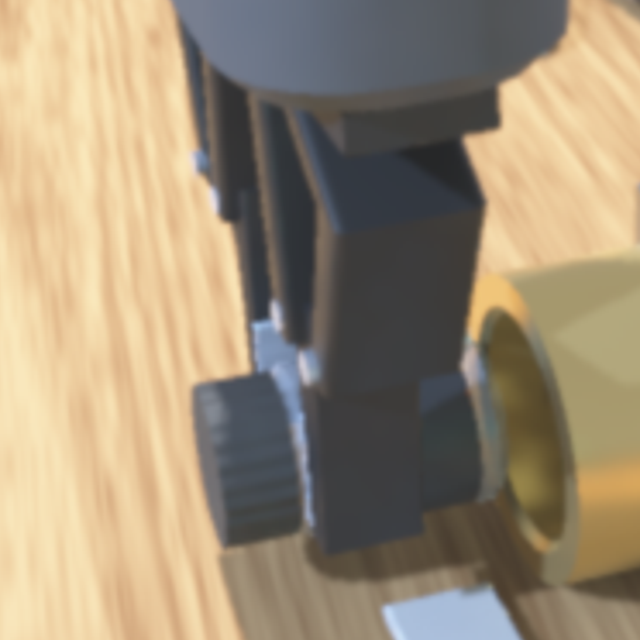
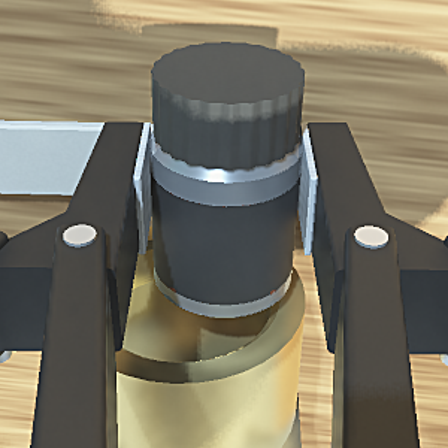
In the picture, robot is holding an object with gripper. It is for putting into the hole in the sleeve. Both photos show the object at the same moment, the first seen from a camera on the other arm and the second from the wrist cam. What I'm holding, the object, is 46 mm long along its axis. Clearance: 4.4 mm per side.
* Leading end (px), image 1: (484, 411)
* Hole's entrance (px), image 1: (519, 428)
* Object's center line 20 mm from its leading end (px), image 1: (365, 435)
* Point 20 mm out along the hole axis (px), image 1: (398, 453)
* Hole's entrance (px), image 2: (183, 292)
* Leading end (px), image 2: (222, 278)
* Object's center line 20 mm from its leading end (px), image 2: (224, 196)
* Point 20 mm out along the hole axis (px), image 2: (181, 211)
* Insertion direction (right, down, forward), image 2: [0.00, 0.84, 0.54]
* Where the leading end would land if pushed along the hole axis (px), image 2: (222, 290)
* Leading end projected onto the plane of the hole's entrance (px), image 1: (502, 407)

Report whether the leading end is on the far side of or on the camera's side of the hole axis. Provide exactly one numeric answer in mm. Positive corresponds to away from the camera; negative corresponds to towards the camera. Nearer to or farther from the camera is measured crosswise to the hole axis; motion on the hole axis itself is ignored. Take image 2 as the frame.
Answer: +0.6

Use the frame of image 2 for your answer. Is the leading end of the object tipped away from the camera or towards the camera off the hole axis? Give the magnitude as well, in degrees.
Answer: 0.1° away
